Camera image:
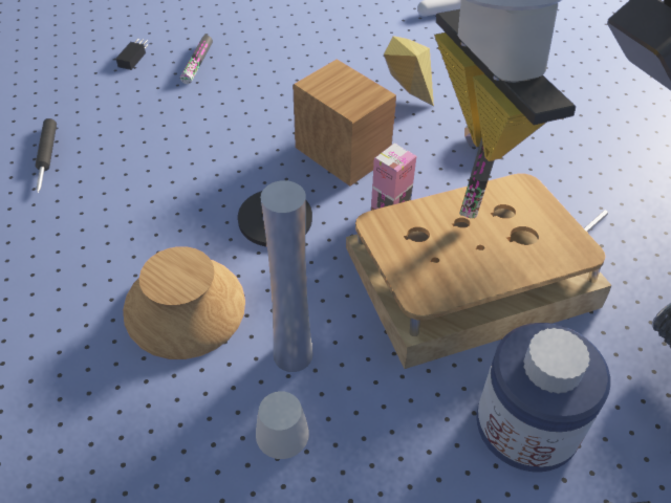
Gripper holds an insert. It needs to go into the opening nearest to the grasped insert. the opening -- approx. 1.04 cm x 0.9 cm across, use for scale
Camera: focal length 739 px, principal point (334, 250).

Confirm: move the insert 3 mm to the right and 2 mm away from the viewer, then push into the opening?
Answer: No. That move goes the wrong way. Swing the insert's back end 8.7 degrees to the left and 11.5 degrees toward the viewer, pivoting on its tip. Shift the insert 3 mm to the left and 2 mm away from the viewer. Then push it straight in.
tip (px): (469, 214)
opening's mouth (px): (462, 222)
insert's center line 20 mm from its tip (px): (479, 182)
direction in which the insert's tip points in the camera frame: [-0.16, 0.82, 0.55]
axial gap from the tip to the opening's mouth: 8 mm
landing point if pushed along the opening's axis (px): (467, 225)
